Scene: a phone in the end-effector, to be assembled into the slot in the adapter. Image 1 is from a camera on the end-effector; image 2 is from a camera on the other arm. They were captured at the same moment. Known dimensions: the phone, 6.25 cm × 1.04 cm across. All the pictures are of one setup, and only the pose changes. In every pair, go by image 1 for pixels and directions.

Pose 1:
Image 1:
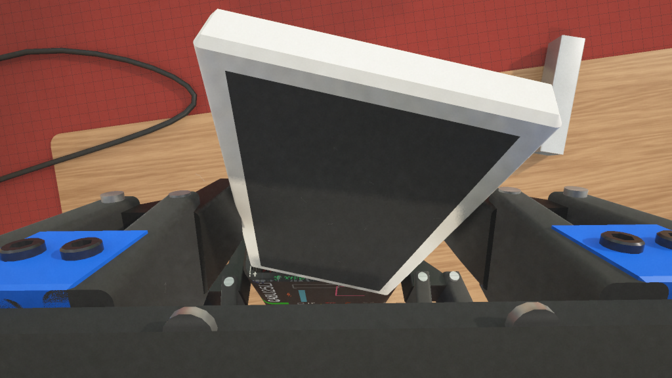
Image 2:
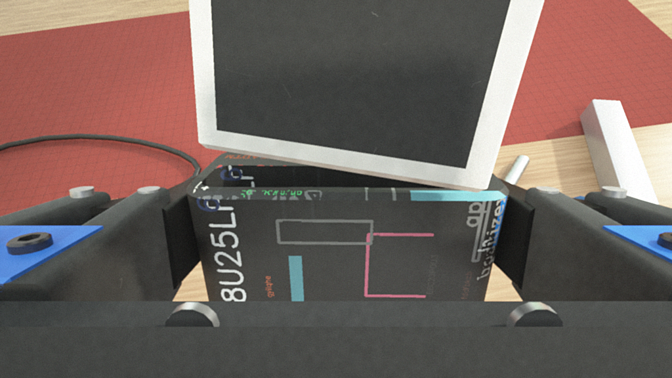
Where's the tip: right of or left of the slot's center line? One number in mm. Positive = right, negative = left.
-0.4

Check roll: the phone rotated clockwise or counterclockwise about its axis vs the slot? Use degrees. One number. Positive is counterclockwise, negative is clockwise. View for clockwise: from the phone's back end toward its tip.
-10.7

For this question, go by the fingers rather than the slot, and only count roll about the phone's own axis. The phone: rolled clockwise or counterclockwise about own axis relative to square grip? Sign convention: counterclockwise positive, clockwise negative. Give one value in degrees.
-10.7

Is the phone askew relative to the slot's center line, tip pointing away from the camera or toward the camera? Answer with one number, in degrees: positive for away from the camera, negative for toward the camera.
-0.2

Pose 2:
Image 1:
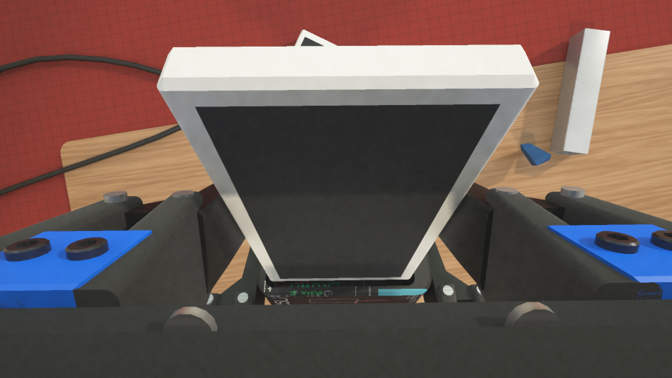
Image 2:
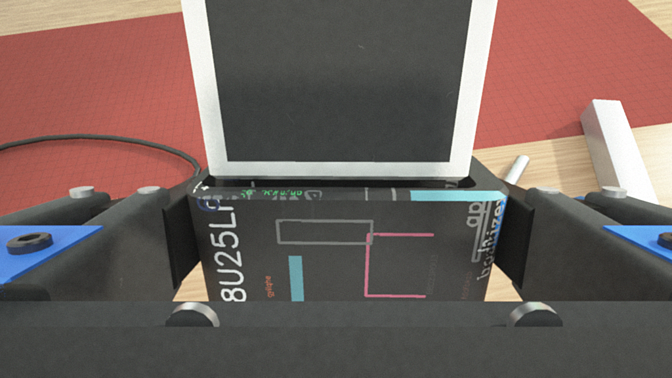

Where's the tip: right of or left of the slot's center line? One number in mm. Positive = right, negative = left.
0.0

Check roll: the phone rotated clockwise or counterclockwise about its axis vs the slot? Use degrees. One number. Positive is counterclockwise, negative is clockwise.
0.0

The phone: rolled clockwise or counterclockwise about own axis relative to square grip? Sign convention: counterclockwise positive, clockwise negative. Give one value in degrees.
0.0

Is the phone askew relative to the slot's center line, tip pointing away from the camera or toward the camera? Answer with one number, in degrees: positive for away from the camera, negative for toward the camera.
0.0

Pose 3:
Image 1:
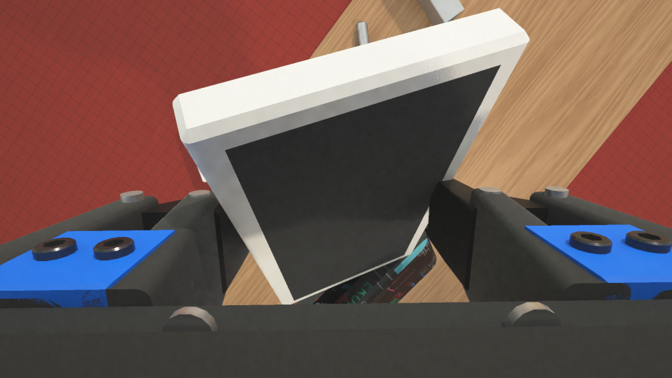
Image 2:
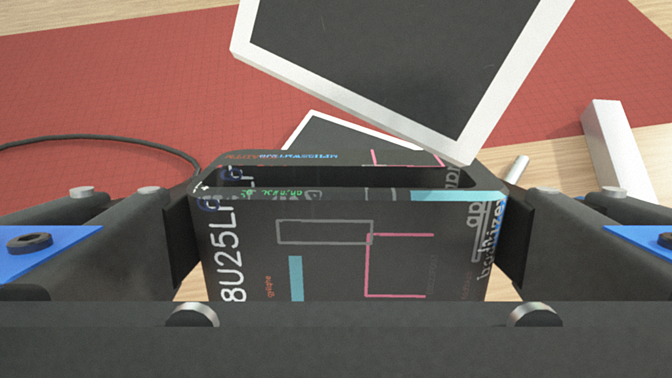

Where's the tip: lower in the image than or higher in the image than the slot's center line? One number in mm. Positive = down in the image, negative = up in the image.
-3.2

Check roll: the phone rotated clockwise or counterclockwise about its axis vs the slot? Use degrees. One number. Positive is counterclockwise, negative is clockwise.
-16.8

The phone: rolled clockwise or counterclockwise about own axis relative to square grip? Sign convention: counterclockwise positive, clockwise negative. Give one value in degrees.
21.8

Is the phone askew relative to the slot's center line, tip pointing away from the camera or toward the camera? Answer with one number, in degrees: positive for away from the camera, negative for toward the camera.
14.8
